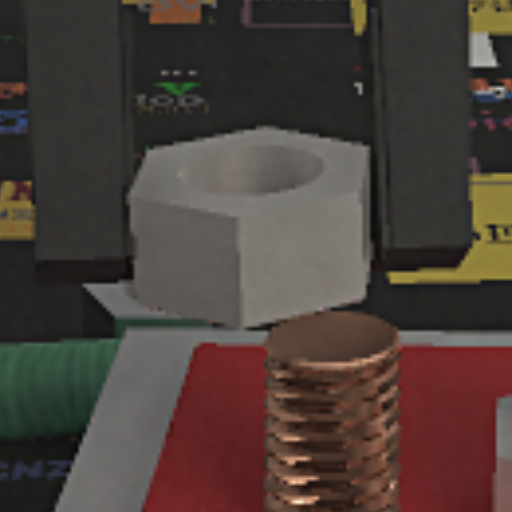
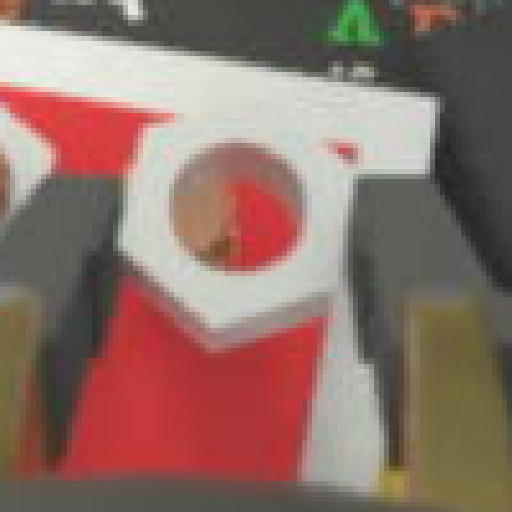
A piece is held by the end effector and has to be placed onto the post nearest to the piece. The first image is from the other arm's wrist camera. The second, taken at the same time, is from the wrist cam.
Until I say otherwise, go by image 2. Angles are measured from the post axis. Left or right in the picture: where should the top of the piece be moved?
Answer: Left

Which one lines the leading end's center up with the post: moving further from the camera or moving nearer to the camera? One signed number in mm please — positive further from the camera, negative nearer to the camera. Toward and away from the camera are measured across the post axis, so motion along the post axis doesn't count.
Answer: 7.6

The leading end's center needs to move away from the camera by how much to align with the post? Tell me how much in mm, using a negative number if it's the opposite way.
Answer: 7.6

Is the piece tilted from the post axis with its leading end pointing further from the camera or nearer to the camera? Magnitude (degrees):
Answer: 0°
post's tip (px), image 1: (332, 336)
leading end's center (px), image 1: (258, 278)
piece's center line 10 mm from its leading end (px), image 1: (254, 198)
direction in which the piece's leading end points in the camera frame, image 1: [-0.03, 0.95, 0.30]
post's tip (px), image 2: (173, 199)
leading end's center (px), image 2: (233, 240)
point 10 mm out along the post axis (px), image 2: (170, 174)
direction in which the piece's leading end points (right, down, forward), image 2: [-0.05, 0.35, 0.94]
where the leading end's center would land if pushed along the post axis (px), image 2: (233, 251)
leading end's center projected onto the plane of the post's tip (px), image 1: (258, 316)
